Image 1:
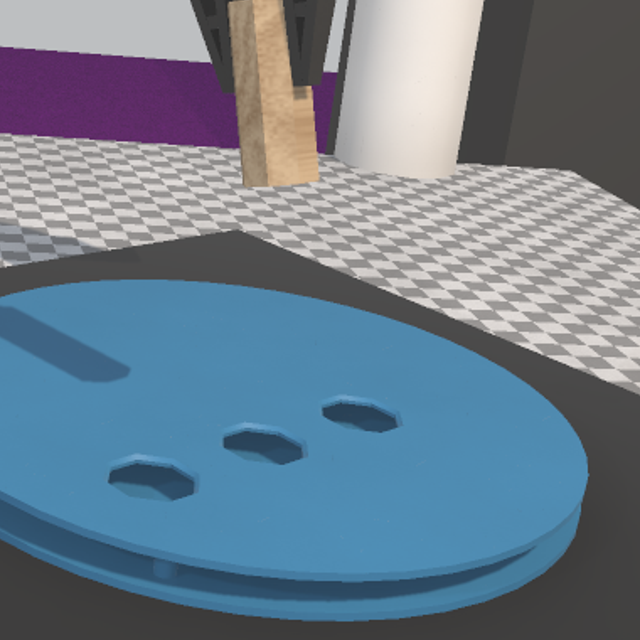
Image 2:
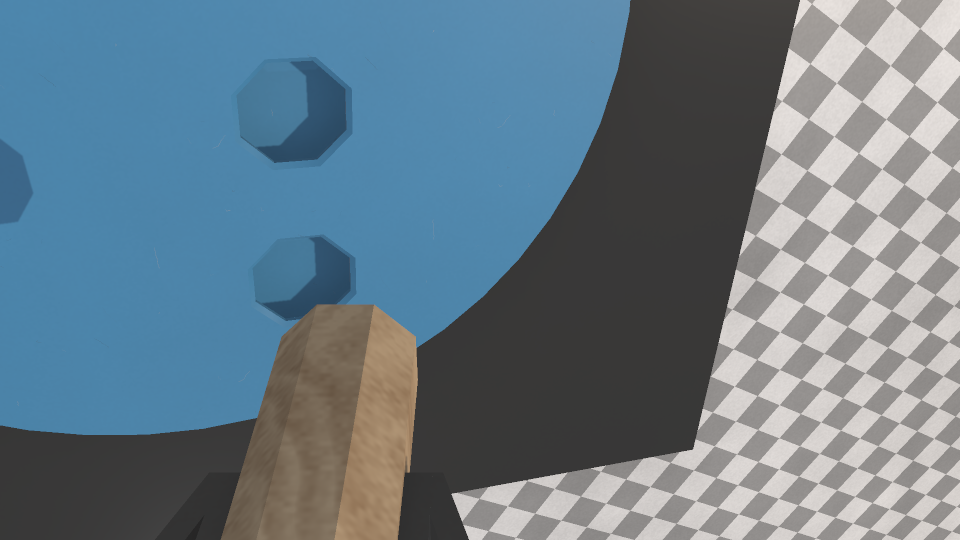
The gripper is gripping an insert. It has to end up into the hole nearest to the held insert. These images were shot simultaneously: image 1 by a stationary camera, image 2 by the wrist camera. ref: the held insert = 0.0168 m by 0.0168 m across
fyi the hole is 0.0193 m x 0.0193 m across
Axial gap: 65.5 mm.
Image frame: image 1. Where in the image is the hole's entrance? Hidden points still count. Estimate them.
(263, 442)
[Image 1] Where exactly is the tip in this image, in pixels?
(280, 183)
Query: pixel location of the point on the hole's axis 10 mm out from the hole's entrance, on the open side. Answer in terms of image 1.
(268, 404)
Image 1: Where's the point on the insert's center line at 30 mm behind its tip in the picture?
(269, 51)
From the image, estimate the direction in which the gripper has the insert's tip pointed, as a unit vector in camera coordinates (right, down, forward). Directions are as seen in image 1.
[0.09, 0.99, 0.06]
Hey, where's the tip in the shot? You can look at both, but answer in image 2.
(350, 358)
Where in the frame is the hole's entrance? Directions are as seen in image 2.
(293, 115)
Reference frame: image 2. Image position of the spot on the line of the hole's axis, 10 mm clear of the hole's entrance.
(300, 137)
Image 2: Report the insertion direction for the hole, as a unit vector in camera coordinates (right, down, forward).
[-0.29, -0.53, 0.80]
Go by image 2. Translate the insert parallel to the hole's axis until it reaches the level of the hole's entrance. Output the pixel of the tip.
(288, 144)
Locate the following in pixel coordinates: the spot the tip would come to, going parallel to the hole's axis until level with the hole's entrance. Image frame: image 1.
(243, 445)
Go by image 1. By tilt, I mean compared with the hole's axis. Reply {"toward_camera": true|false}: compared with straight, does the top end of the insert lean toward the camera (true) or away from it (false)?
{"toward_camera": false}
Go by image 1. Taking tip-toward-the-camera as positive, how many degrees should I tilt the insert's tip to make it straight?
-10.7 degrees
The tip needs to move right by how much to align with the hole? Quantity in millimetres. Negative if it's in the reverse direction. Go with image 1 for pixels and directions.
4.6
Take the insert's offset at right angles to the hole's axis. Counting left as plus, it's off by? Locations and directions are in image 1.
4.6 mm
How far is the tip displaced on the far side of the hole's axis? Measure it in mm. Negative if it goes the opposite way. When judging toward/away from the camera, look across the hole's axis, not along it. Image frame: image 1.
-3.4
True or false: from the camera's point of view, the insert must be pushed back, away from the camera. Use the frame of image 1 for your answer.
True
